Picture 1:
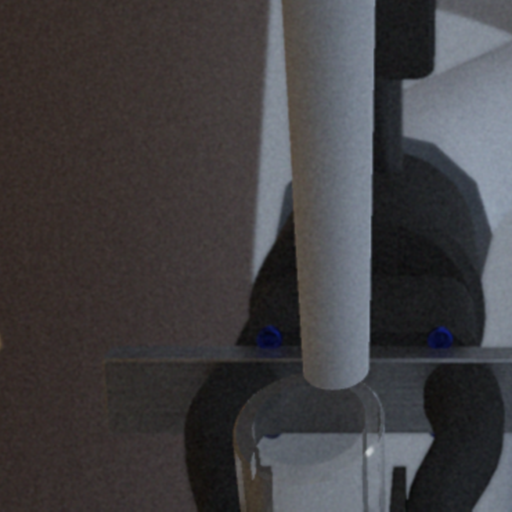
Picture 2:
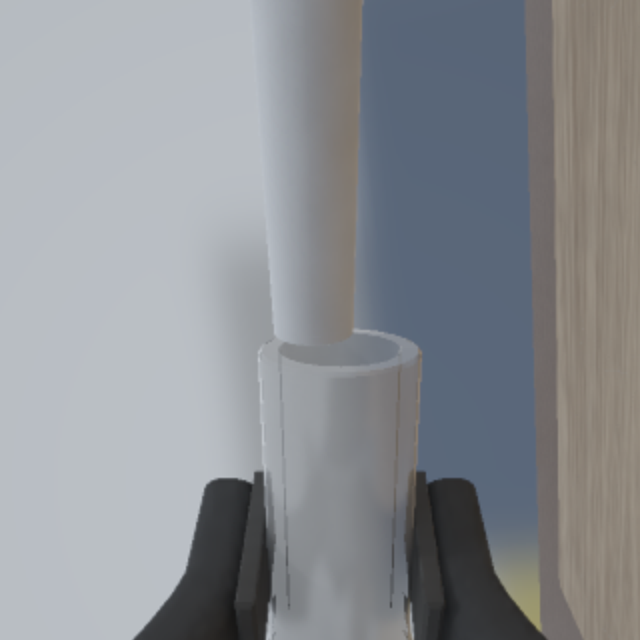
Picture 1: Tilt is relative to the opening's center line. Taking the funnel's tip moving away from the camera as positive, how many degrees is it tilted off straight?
-6°

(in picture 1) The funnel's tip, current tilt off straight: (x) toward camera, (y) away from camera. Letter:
x

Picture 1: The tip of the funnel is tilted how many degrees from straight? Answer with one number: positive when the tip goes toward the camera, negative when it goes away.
+6°

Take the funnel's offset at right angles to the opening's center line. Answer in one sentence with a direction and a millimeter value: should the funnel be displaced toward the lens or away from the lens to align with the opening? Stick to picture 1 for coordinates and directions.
It should be displaced 5 mm toward the lens.

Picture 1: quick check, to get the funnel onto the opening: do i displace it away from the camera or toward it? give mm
toward the camera, 5 mm

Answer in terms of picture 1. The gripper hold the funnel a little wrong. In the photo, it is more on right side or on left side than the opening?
Right side

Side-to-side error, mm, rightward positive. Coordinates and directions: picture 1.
4 mm

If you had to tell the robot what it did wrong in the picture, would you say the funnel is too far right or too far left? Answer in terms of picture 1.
I'd say it's too far right.
